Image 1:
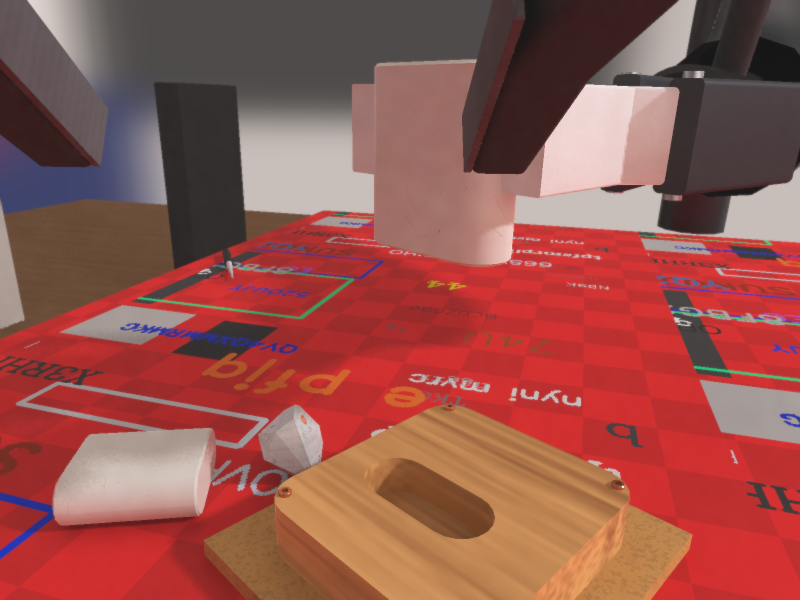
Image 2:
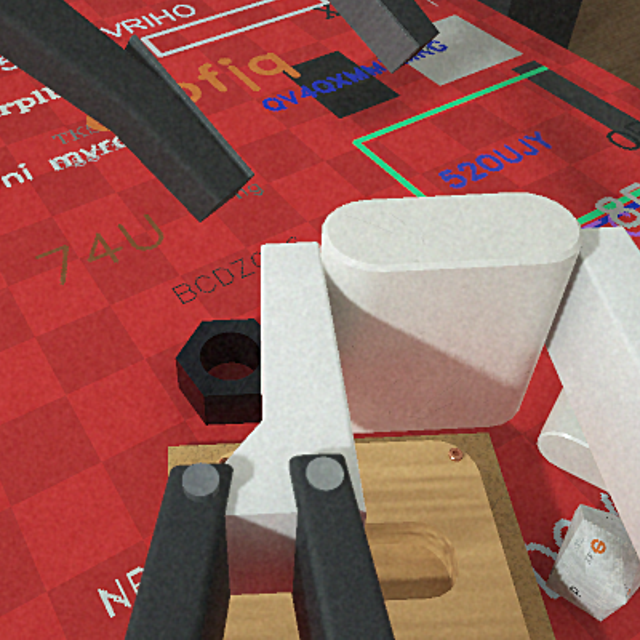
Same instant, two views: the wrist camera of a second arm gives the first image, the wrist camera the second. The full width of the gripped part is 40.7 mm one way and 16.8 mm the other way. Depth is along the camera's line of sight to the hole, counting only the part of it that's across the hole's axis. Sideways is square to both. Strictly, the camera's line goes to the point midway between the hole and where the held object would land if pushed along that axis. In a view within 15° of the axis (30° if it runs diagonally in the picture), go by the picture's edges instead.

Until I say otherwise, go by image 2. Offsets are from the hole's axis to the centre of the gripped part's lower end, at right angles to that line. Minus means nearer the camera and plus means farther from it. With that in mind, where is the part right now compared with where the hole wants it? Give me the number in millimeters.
-0.9 mm
